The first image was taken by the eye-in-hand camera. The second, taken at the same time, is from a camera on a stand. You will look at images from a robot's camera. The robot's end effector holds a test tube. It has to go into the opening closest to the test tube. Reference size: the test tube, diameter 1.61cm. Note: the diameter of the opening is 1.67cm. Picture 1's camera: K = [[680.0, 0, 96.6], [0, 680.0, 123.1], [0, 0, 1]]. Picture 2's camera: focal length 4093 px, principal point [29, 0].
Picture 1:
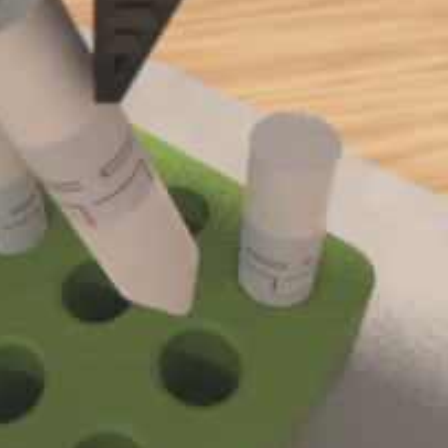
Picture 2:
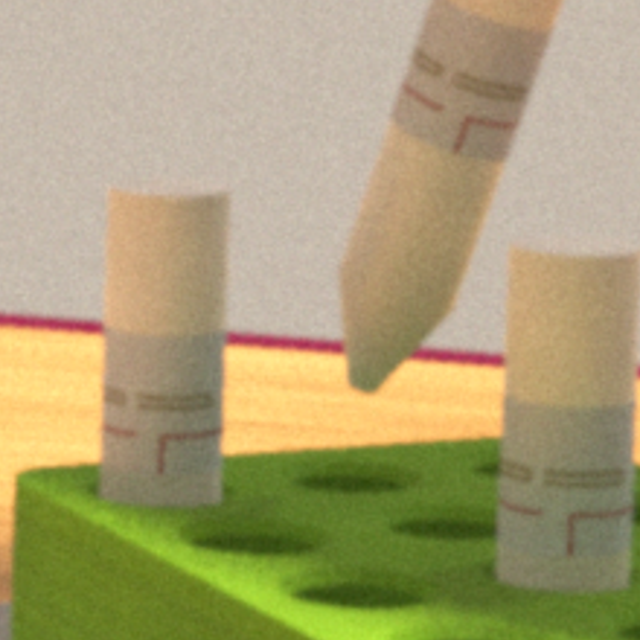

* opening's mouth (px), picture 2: [348, 476]
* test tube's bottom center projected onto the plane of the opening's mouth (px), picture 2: [358, 486]

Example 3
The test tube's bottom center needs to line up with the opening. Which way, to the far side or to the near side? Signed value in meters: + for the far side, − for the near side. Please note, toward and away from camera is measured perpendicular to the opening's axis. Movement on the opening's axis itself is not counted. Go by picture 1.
-0.0045

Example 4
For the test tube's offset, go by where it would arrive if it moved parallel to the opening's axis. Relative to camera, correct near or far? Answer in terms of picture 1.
Near
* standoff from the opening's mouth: 0.0133 m
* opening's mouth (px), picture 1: [199, 362]
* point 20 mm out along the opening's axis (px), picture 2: [353, 330]

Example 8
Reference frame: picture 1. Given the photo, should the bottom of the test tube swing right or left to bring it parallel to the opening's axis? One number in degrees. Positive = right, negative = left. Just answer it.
-18

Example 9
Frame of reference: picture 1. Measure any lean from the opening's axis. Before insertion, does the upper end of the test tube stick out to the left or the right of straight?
left
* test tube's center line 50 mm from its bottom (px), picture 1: [70, 128]
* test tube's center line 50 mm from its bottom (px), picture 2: [482, 42]
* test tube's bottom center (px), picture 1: [181, 306]
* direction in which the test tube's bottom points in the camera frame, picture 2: [-0.29, 0.92, 0.25]
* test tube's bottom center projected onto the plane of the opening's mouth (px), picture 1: [182, 340]
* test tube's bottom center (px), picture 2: [361, 387]

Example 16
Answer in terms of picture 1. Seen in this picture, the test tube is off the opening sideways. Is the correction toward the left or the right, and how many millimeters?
Toward the right, 3.5 mm

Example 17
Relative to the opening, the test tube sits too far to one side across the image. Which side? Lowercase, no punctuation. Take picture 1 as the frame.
left
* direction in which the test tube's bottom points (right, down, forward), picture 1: [0.40, 0.69, 0.61]
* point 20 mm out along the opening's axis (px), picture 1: [200, 309]

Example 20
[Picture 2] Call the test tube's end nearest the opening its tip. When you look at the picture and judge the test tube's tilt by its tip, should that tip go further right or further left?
The tip should go further right.

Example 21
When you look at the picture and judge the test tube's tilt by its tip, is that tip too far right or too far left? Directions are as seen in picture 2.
The tip is too far left.
